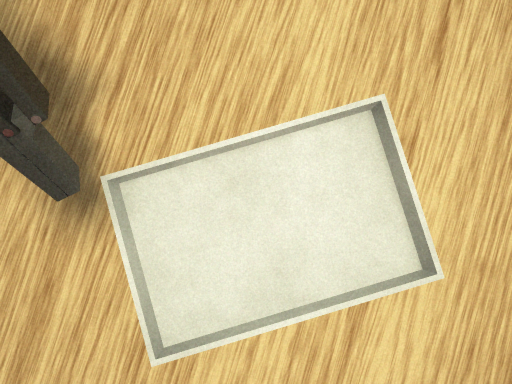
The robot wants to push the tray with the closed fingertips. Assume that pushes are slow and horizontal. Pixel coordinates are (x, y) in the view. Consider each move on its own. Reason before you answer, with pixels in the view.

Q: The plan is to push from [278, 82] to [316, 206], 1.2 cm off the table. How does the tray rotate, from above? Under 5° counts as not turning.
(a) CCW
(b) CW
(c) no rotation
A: Center of mass: [269, 226]
Looking along the push, its line passes 3.7 cm left of the center of mass.
Pushing on the left turns it clockwise.
Answer: b

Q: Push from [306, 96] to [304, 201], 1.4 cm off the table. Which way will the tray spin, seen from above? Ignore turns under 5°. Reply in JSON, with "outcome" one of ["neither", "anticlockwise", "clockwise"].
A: Center of mass: [269, 226]
Looking along the push, its line passes 2.6 cm left of the center of mass.
Pushing on the left turns it clockwise.
Answer: {"outcome": "clockwise"}
